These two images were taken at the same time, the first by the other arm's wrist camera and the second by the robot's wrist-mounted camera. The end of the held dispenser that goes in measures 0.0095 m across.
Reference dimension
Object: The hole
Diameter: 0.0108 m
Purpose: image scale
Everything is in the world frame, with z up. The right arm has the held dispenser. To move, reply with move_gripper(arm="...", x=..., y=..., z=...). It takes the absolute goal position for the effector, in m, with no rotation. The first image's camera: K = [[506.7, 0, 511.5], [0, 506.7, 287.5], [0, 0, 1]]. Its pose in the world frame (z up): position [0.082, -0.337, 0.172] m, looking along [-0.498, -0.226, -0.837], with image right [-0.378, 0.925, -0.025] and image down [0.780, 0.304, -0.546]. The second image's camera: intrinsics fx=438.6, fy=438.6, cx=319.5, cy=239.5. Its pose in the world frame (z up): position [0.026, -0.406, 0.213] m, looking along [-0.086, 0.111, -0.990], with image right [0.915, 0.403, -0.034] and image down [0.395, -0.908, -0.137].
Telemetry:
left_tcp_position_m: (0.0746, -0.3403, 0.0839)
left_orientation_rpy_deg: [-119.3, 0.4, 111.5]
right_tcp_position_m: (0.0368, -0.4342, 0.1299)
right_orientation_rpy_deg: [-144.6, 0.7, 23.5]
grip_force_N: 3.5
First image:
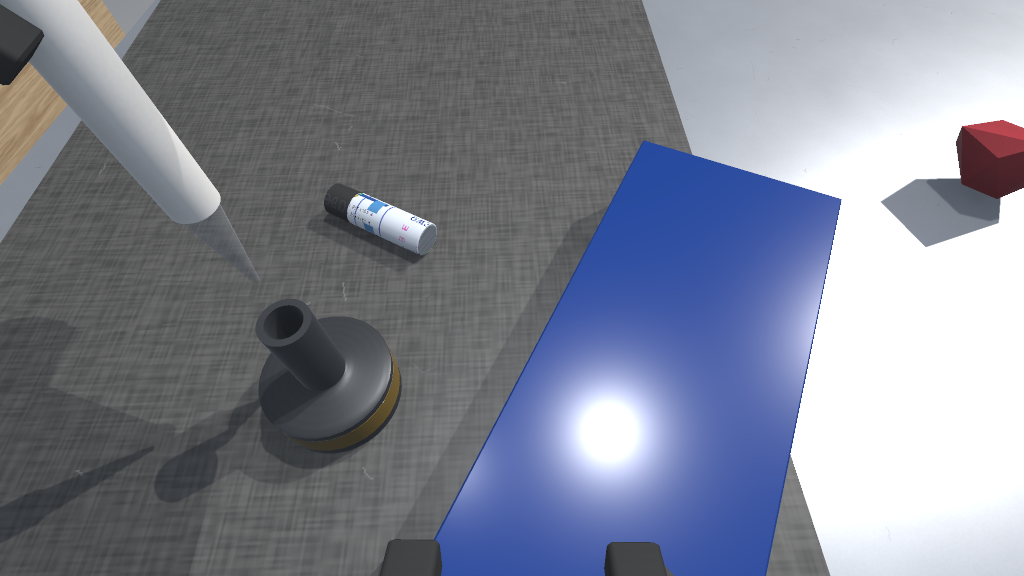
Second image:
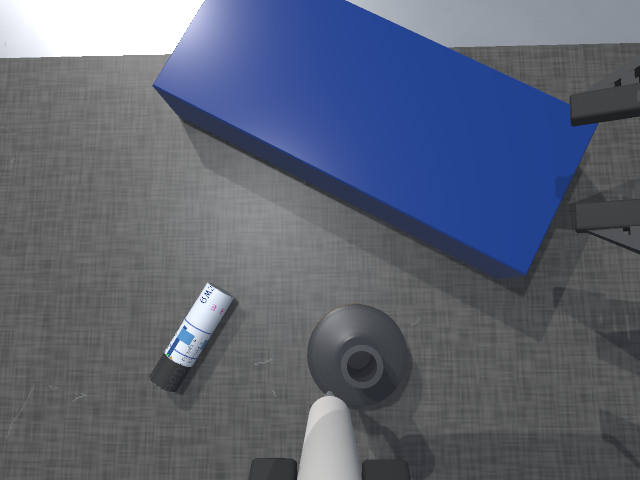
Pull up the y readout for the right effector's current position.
-0.4342

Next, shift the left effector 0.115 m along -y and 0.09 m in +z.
move_gripper(arm="left", x=0.0746, y=-0.4553, z=0.1739)
